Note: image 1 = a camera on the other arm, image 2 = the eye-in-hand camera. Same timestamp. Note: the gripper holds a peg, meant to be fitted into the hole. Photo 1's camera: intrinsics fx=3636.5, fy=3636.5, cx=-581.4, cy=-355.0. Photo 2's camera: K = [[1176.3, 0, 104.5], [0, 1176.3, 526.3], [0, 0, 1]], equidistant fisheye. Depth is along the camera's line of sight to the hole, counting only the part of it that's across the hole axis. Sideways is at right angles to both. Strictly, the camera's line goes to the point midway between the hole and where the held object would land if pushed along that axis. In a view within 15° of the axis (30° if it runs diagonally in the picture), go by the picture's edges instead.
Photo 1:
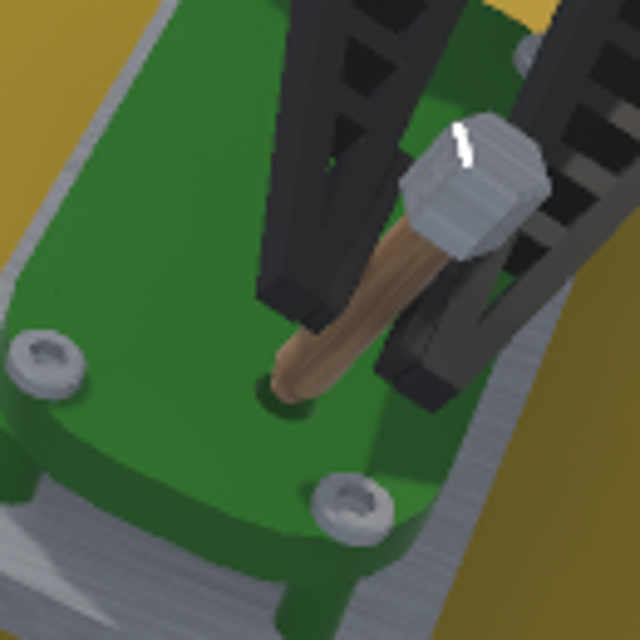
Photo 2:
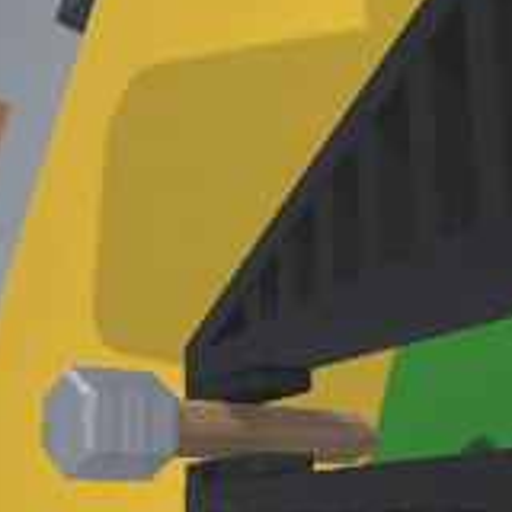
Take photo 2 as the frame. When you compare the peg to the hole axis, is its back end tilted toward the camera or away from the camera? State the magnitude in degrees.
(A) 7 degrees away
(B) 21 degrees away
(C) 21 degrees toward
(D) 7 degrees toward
D

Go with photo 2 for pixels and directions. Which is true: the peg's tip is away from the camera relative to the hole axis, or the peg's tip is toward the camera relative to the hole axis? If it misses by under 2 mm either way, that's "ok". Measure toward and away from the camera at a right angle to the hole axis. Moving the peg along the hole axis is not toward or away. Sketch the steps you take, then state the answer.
Photo 2: tip at (370, 439), hole at (475, 464)
Photo 1: tip at (284, 390), hole at (287, 395)
Let g be the gap along the axis, d the offset away from photo 2's camera, and s the offset downward in photo 2
s ≈ 1.8 mm
In photo 2 it looks 9.4 mm out along the axis: 0.72 g + 0.69 d - 0.01 s = 9.4
In photo 1 it looks 0.3 mm out along the axis: 0.72 g - 0.66 d - 0.22 s = 0.3
Solving: g = 6.9 mm, d = 6.5 mm
=> Away

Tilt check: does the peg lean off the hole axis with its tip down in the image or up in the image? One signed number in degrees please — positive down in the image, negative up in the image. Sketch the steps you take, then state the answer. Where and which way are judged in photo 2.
Tip at (370, 439)
30 mm back along its center line: (71, 422)
If it were straight, that would be at (79, 317)
The difference has a component of 98.7 px down in the image
At about 13.4 px/mm, that's 98.7 / 13.4 = 7.4 mm
Its back end leans asin(7.4 / 30) = 14° that way, so its tip points up in the image
=> -14
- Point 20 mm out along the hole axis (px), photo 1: (356, 220)
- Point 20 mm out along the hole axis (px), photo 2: (304, 386)
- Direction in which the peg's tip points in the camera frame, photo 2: [0.86, 0.00, 0.51]
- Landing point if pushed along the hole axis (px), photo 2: (423, 463)
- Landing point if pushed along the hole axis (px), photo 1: (261, 449)
